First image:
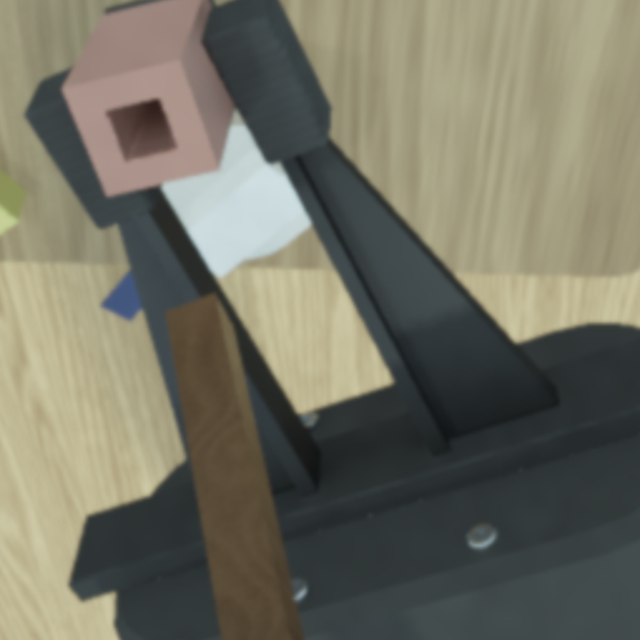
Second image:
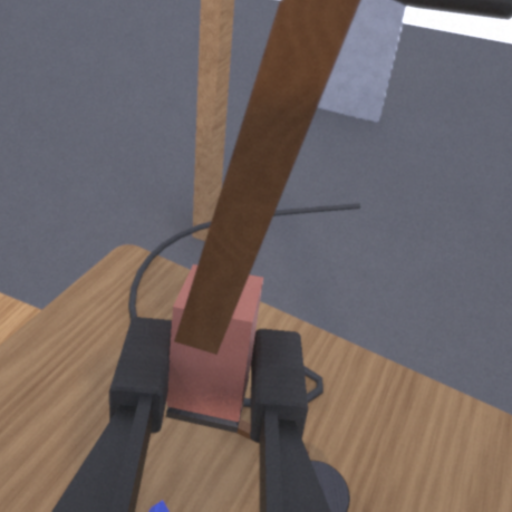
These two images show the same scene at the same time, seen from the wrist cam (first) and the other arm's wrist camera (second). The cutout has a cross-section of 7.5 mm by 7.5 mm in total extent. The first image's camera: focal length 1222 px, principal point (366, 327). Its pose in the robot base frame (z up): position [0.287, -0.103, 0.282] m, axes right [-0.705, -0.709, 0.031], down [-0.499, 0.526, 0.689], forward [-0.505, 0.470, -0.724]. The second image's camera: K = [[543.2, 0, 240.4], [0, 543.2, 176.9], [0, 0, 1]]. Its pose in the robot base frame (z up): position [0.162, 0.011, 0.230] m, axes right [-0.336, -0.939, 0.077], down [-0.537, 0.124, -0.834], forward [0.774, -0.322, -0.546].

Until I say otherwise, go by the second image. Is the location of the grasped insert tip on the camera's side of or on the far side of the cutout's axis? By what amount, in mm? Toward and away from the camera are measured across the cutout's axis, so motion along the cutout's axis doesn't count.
24.5 mm to the camera's side
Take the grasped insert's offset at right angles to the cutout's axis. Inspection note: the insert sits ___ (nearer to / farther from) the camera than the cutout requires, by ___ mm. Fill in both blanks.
Nearer to, 24.5 mm
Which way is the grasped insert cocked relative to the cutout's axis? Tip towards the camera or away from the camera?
away
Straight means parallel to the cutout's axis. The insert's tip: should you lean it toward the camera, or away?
toward
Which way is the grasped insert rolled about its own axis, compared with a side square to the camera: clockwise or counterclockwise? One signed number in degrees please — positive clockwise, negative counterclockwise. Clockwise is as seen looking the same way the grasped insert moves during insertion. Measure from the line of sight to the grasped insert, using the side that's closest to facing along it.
-3
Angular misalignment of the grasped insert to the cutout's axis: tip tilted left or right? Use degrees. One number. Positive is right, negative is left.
-9
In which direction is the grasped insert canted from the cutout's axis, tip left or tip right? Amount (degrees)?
9° left
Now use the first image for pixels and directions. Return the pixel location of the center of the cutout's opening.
(142, 130)
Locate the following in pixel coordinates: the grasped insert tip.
(199, 319)
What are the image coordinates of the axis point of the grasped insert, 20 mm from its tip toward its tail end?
(221, 427)
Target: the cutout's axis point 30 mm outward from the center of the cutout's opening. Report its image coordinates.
(97, 246)
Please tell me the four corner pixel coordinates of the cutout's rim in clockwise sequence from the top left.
(105, 111), (159, 98), (178, 149), (125, 161)
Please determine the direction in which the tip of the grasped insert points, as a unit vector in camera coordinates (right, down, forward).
[-0.23, -0.68, 0.70]
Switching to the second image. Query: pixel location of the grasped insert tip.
(200, 330)
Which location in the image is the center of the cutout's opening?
(220, 291)
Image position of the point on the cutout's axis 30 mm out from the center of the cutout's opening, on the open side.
(234, 160)
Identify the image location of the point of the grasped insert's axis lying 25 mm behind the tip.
(238, 222)
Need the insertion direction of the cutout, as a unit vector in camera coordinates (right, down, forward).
[-0.10, 0.91, 0.40]
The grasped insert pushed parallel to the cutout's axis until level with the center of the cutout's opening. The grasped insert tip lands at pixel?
(196, 374)
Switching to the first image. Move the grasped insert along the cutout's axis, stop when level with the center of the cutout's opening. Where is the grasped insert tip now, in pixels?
(208, 282)
